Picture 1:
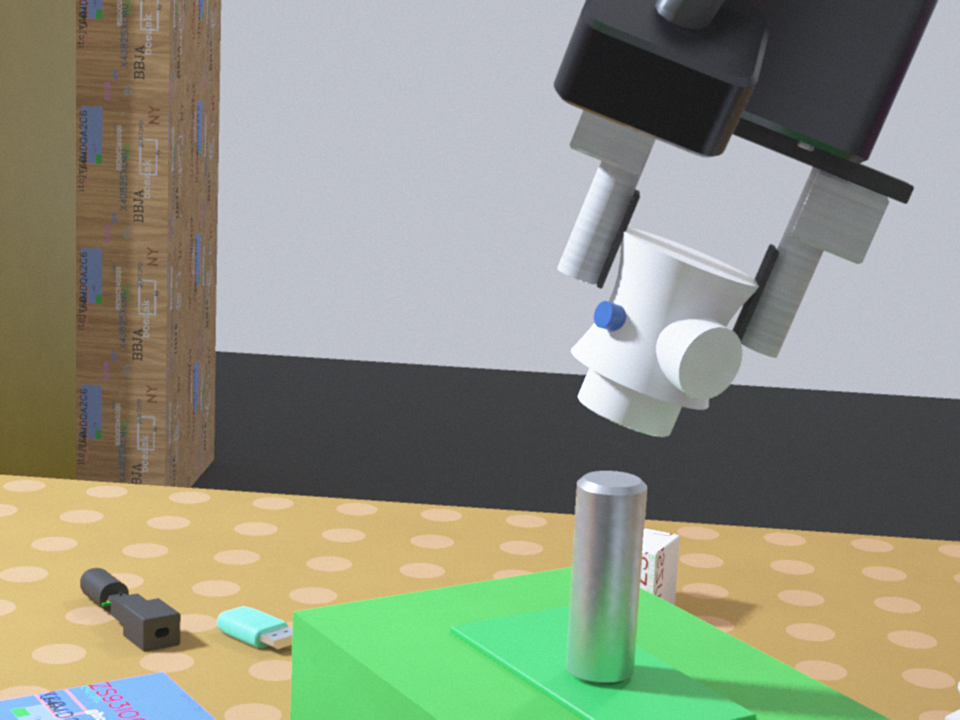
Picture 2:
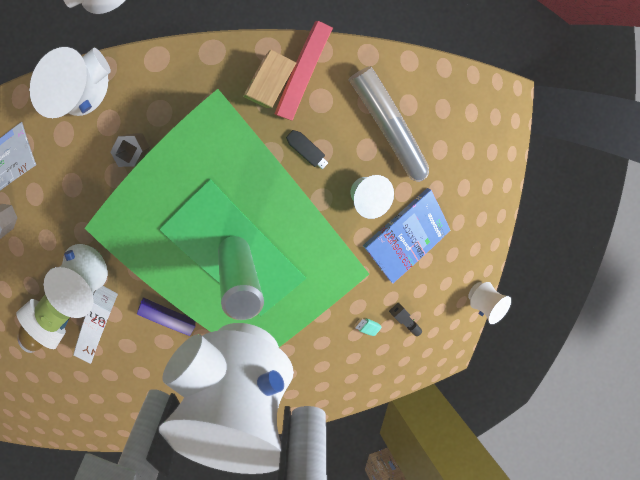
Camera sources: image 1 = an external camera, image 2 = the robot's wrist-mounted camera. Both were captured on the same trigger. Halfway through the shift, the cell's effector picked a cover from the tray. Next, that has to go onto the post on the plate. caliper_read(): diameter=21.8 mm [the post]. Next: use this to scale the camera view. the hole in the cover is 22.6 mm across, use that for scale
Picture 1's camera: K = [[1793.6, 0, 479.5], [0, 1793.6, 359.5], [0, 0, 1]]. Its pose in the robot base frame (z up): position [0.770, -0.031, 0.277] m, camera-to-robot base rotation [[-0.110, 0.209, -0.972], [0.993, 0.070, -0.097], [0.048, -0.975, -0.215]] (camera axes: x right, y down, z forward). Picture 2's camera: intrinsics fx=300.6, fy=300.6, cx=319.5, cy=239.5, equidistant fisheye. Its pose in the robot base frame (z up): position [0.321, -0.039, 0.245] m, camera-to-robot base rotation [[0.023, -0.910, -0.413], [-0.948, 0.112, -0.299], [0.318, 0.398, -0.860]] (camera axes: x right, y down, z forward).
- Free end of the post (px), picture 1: (612, 479)
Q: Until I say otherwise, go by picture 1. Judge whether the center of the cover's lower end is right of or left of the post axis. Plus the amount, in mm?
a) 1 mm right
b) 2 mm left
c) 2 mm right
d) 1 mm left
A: c
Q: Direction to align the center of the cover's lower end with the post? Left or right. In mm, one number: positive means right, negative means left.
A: -2
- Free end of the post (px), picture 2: (243, 305)
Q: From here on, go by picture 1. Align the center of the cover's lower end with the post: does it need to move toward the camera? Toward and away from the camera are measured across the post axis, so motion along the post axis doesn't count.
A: Yes
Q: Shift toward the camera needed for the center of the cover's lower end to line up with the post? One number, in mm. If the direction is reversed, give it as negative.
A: 11
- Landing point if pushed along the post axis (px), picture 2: (241, 323)
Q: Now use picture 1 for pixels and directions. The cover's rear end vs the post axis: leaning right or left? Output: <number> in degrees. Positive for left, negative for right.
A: -18.7
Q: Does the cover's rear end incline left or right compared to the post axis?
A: Right
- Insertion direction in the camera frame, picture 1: [-0.05, 0.98, 0.22]
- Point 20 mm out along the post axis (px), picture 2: (248, 331)
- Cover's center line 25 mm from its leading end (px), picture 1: (654, 343)
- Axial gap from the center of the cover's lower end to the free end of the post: 18 mm
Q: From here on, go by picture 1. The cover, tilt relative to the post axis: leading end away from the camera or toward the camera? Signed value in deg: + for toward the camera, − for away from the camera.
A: 2.0
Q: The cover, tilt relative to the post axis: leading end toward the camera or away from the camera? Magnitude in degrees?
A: 2.0° toward
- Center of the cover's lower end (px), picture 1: (623, 415)
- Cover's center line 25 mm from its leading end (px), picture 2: (235, 389)
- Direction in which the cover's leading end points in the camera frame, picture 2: [0.00, -0.45, 0.89]
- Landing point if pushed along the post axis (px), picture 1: (620, 469)
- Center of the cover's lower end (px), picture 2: (246, 346)
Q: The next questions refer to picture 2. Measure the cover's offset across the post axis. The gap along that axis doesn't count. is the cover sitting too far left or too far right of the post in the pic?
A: too far left
